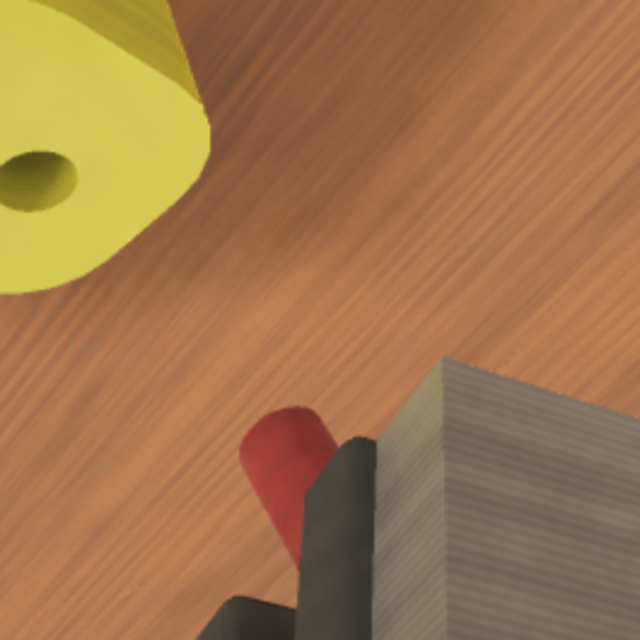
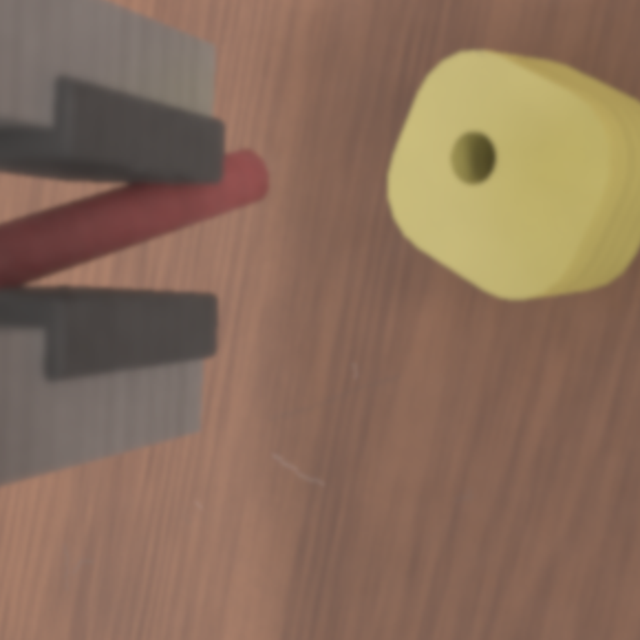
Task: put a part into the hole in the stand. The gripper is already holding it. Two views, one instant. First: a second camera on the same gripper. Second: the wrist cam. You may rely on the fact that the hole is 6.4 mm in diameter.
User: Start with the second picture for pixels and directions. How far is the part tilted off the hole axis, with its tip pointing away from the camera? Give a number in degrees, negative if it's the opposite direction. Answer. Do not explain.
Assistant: -3

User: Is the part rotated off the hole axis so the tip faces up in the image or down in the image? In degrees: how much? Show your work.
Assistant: Tip at [252, 174]
30 mm back along its center line: [19, 251]
If it were straight, that would be at [20, 173]
The difference has a component of 78.9 px down in the image
At about 11.07 px/mm, that's 78.9 / 11.07 = 7.1 mm
Its tail end leans asin(7.1 / 30) = 14° that way, so its tip points up in the image
Final answer: Up, 14 degrees

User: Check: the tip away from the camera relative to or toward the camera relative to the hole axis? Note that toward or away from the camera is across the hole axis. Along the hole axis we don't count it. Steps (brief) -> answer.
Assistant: The second picture: tip at [252, 174], hole at [473, 158]
The first picture: tip at [278, 438], hole at [35, 182]
Let g be the gap along the axis, d the offset away from the second picture's camera, and s the offset downward in the second picture
s ≈ 2.2 mm
In the second picture it looks 23.6 mm out along the axis: 0.54 g + 0.84 d - 0.01 s = 23.6
In the first picture it looks 12.0 mm across the axis (right is positive): 0.92 d + 0.4 s = 12.0
Solving: g = 24.9 mm, d = 12.1 mm
Final answer: Away
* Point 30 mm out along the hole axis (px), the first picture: [105, 534]
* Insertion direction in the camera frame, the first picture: [-0.32, -0.69, 0.66]
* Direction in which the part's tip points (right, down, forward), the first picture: [-0.45, -0.50, 0.74]
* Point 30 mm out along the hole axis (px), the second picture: [305, 153]
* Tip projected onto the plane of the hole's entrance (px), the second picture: [390, 175]
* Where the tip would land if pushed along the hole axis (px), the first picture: [195, 176]

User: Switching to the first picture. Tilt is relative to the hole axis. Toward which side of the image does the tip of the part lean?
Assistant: Left

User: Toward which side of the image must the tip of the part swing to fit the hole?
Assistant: Right
